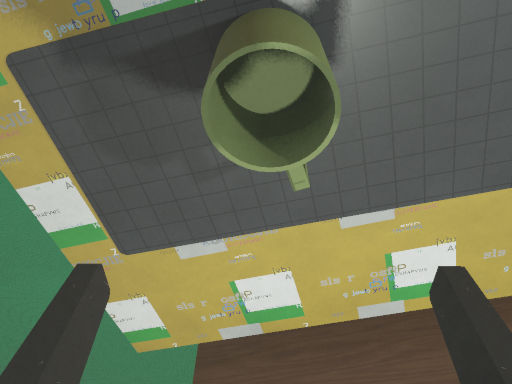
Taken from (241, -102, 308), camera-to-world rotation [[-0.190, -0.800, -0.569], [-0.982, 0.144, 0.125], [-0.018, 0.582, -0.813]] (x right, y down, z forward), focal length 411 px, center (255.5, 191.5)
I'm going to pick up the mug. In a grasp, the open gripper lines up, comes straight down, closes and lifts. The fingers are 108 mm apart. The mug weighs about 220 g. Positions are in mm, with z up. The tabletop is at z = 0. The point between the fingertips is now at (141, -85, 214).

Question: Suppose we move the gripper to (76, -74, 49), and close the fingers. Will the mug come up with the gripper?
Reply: Yes

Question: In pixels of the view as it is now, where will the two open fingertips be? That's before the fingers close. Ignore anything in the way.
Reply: (196, 172) and (340, 172)
